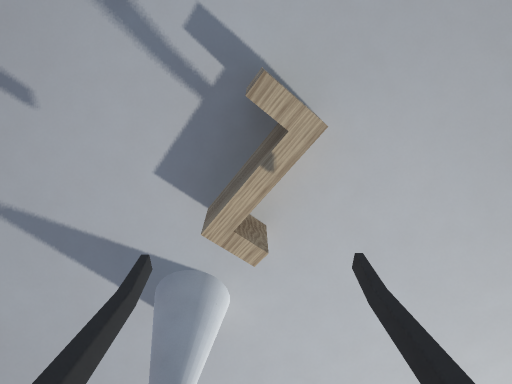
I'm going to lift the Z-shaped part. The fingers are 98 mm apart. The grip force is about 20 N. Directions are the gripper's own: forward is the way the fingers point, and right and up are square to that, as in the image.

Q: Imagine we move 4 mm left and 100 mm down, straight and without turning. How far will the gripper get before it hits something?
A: About 85 mm

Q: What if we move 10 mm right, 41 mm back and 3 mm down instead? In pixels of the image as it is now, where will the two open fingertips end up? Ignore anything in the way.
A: [142, 345] and [415, 342]

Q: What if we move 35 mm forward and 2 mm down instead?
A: [170, 225] and [333, 224]

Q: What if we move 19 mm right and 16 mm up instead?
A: [186, 235] and [398, 234]

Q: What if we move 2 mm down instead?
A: [151, 265] and [352, 264]

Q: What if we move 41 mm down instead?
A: [163, 320] and [341, 318]

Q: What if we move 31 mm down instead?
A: [160, 307] and [343, 305]

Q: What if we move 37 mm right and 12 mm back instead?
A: [225, 280] and [444, 279]

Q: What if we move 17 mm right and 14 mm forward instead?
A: [192, 243] and [376, 242]
